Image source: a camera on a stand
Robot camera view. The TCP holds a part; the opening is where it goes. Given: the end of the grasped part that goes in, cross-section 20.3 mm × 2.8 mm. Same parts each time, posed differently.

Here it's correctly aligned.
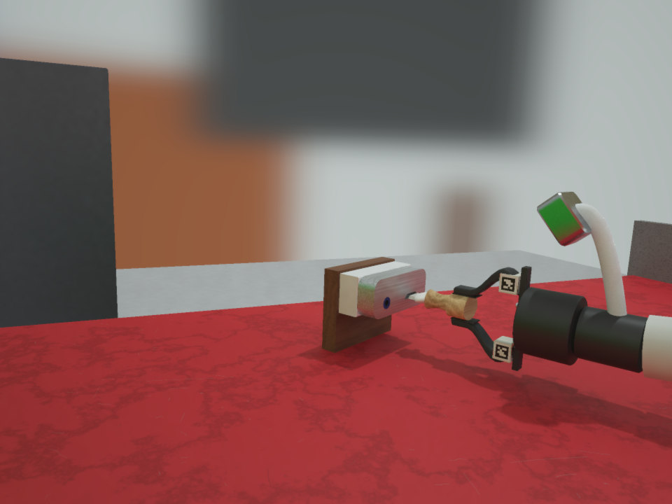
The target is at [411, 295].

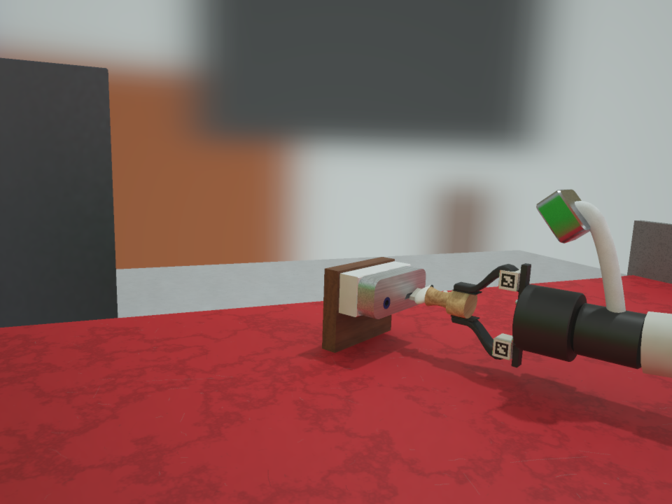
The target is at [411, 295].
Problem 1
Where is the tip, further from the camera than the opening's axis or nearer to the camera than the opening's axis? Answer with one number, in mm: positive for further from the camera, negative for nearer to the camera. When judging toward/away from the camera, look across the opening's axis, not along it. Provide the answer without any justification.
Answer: 2.5
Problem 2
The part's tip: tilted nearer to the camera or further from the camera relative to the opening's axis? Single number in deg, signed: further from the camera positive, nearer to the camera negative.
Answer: 0
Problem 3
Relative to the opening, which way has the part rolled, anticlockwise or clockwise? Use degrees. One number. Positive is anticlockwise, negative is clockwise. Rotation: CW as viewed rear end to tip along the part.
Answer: 23
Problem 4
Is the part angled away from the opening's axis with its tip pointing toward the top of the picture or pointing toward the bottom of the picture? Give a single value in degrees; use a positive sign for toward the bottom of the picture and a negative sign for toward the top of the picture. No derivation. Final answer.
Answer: 0
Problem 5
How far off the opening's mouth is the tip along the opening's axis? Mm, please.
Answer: 1.1 mm

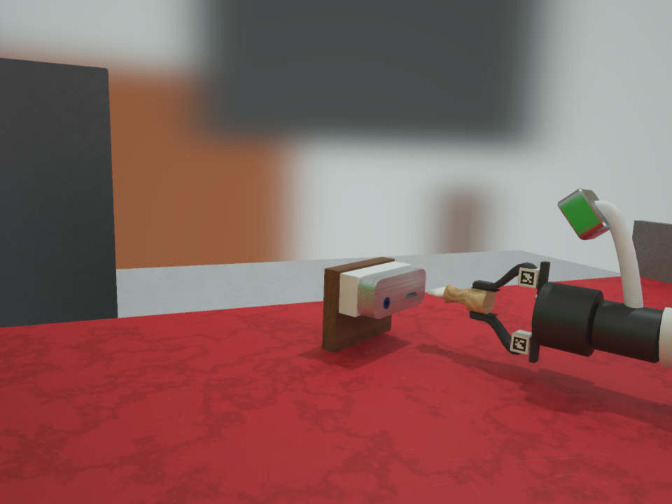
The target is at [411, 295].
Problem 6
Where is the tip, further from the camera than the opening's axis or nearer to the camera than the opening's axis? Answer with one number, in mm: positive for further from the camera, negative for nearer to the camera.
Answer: 25.2
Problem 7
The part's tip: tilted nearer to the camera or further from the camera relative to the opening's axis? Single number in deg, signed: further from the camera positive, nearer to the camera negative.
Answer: 0
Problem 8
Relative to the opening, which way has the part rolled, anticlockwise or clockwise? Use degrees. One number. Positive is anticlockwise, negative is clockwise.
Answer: 2
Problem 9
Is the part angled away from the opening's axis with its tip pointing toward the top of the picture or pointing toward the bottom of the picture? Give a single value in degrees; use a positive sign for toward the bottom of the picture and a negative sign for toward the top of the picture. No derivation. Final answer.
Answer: 0
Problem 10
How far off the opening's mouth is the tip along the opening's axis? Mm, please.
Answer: 9.5 mm

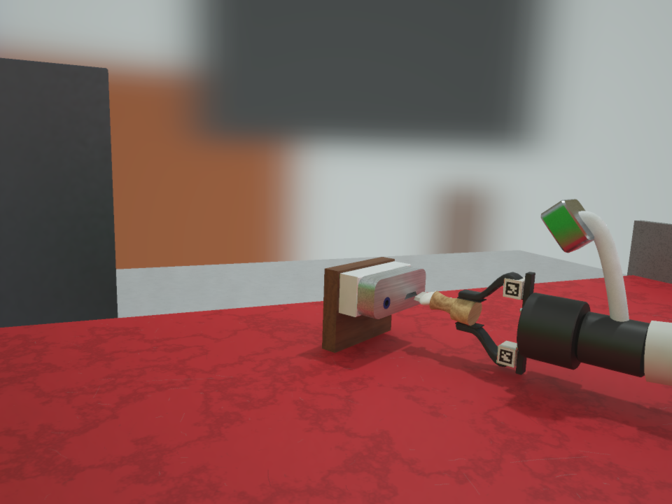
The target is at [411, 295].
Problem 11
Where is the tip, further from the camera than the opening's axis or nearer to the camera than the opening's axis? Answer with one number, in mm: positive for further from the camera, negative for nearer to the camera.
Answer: 10.0
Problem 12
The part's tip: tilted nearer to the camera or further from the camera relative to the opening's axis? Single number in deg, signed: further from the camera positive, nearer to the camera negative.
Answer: -1
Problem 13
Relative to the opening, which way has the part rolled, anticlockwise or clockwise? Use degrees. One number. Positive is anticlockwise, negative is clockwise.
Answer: 10
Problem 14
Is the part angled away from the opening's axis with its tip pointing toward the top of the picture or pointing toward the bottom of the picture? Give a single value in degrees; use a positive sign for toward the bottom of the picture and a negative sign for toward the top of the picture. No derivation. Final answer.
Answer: -5
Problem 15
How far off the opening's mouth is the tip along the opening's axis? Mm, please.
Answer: 3.5 mm

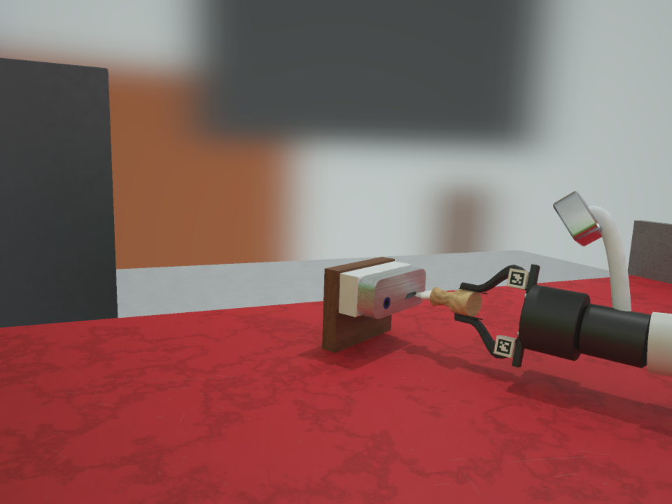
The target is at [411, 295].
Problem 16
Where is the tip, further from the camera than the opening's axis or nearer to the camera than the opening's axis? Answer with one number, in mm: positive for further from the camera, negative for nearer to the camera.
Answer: 14.8
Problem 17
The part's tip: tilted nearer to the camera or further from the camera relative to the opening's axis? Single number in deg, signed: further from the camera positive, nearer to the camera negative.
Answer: 6
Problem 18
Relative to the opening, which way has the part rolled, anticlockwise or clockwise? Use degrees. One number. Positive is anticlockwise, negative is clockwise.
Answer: -2
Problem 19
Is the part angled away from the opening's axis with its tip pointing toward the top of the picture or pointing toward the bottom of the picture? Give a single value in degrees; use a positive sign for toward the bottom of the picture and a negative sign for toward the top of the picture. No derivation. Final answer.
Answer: 0
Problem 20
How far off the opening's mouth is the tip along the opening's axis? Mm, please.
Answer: 2.3 mm
